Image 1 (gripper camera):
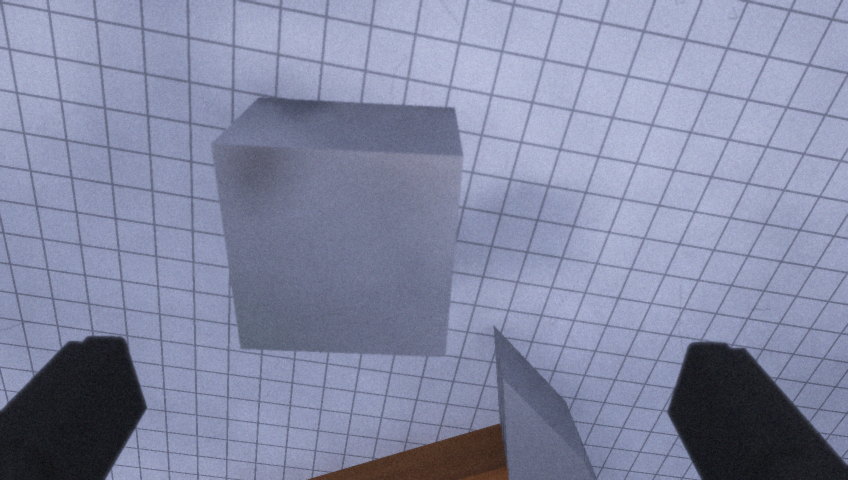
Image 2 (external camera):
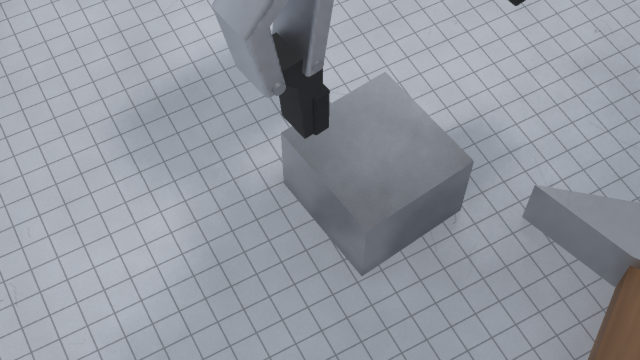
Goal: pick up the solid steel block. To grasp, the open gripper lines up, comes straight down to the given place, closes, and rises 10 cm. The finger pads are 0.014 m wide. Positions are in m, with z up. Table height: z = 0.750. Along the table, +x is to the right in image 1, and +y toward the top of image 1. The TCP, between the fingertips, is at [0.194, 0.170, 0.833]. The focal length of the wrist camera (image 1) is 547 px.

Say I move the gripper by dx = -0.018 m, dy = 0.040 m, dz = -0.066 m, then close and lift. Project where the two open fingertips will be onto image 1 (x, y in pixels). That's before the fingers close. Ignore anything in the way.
[146, 57] and [529, 62]

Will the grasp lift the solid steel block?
No.

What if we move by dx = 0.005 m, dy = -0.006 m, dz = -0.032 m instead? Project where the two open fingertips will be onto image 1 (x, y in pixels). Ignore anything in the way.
[232, 293] and [636, 297]

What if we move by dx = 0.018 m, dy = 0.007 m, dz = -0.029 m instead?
[277, 253] and [711, 258]

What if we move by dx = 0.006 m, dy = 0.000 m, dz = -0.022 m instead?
[212, 299] and [660, 304]
